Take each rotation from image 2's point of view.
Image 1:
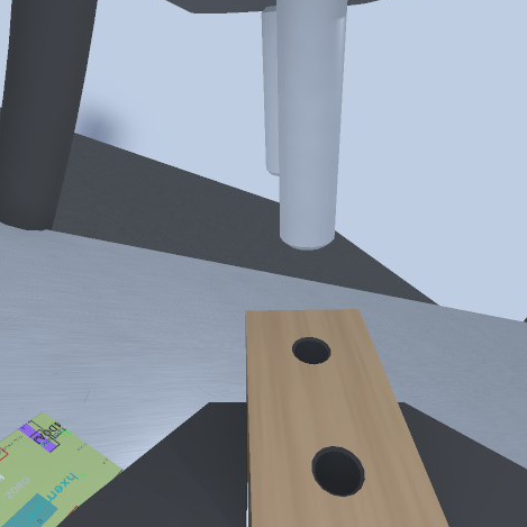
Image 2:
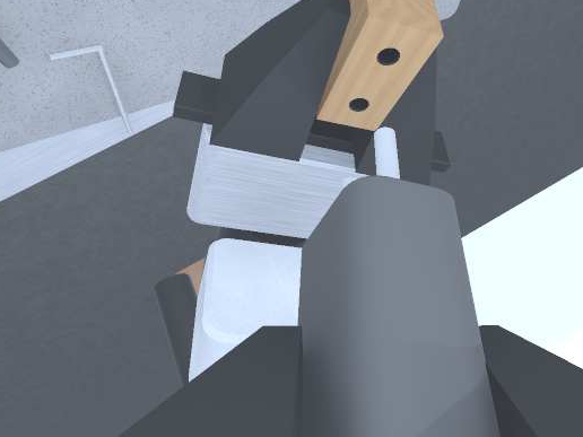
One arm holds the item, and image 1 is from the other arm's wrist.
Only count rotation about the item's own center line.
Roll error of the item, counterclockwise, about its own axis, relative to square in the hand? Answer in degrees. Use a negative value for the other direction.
-19
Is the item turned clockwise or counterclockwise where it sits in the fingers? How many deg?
clockwise, 19 degrees
